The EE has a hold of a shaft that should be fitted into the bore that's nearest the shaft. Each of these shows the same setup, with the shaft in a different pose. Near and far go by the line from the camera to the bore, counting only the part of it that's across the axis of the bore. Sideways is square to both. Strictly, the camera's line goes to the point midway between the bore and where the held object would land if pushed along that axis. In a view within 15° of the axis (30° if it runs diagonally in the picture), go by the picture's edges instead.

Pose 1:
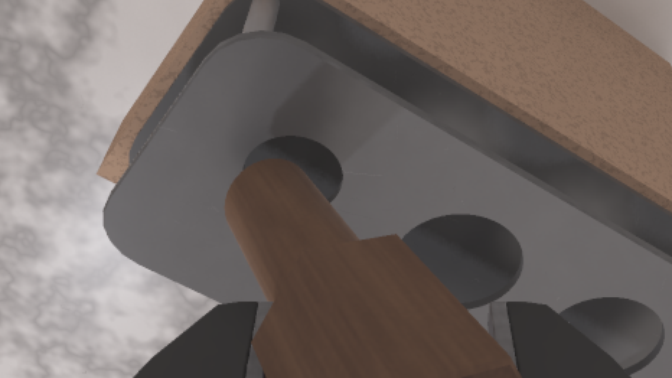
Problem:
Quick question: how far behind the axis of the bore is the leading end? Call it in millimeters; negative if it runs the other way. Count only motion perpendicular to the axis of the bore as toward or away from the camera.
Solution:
2

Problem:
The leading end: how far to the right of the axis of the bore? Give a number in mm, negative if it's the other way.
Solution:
-4
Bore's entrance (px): (292, 176)
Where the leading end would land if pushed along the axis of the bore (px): (269, 181)
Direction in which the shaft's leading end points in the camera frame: [-0.40, -0.16, 0.90]

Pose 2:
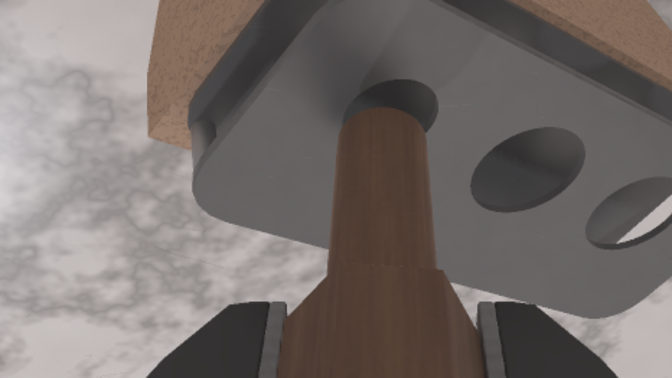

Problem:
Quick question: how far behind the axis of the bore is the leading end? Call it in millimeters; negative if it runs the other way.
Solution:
-1

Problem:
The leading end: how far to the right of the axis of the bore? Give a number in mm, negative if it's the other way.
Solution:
-3
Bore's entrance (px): (391, 116)
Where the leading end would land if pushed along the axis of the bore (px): (375, 118)
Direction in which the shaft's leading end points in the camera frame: [0.00, -0.45, 0.89]

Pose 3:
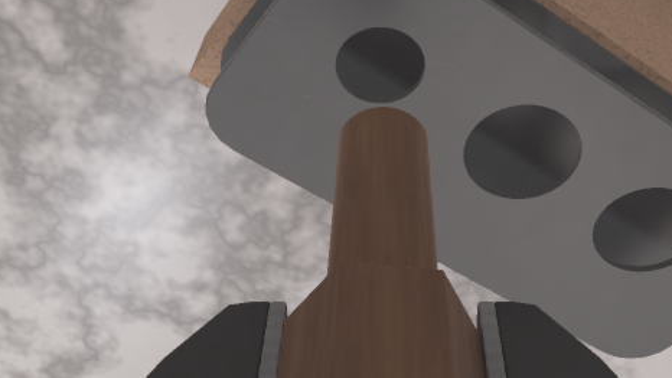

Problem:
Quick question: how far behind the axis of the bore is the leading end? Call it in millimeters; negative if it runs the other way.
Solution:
1

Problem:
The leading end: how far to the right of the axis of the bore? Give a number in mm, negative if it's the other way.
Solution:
1
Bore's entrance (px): (380, 66)
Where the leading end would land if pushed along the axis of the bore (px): (383, 68)
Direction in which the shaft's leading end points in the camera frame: [0.00, -0.45, 0.89]

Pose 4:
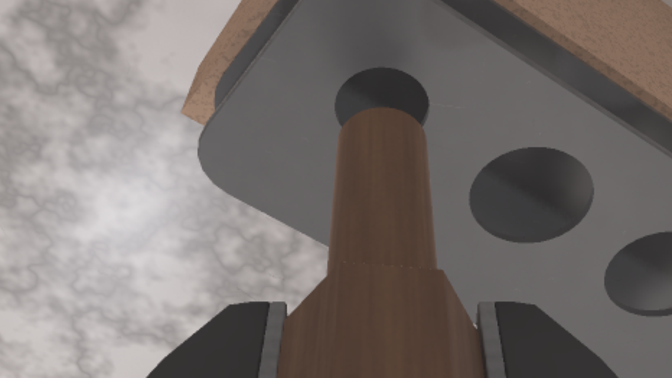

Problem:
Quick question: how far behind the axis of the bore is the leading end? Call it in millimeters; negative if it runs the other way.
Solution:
-2

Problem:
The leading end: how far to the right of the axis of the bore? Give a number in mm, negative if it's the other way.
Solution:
0
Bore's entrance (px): (382, 107)
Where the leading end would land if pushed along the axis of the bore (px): (382, 99)
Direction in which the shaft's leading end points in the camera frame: [0.00, -0.45, 0.89]

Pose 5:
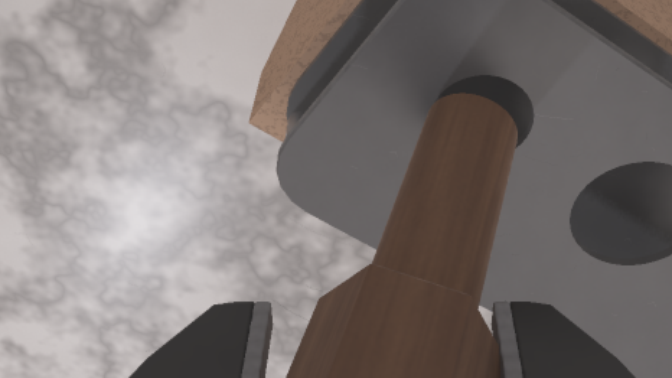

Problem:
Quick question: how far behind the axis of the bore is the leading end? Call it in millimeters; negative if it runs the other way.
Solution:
-1

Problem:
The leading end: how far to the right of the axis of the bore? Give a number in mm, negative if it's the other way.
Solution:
-1
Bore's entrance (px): (481, 119)
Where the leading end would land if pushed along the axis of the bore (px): (472, 114)
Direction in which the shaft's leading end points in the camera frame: [0.30, -0.55, 0.78]

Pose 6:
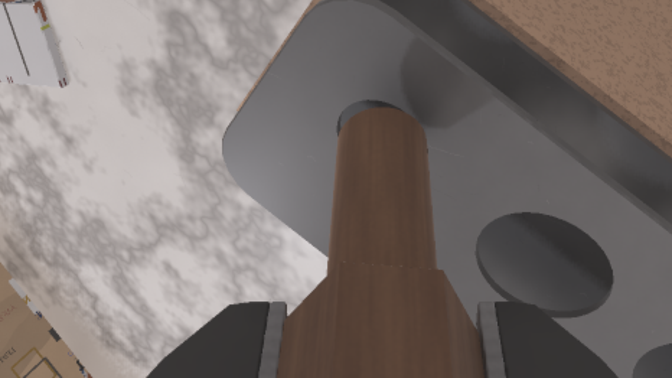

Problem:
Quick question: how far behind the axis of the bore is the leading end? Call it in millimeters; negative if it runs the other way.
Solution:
-5
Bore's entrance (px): (381, 141)
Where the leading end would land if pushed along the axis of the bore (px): (391, 121)
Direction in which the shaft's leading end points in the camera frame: [0.00, -0.45, 0.89]

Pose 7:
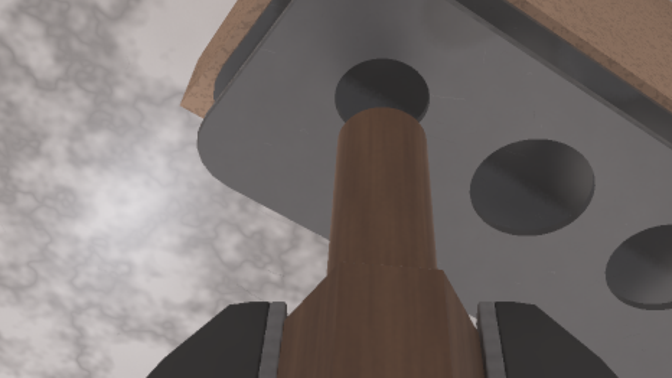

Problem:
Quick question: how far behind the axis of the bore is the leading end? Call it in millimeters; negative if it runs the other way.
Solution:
0

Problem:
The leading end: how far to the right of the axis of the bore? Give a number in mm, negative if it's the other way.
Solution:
0
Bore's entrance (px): (382, 99)
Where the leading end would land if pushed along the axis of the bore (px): (382, 99)
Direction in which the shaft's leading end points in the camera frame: [0.00, -0.45, 0.89]

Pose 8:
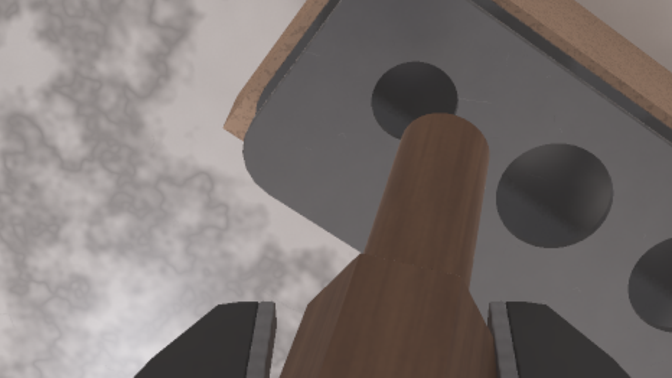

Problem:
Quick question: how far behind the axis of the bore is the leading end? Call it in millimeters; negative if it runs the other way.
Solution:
-2

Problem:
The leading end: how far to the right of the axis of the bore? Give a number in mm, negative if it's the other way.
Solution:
5
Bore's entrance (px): (414, 102)
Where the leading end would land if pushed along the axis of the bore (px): (436, 88)
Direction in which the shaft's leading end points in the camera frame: [0.22, -0.42, 0.88]
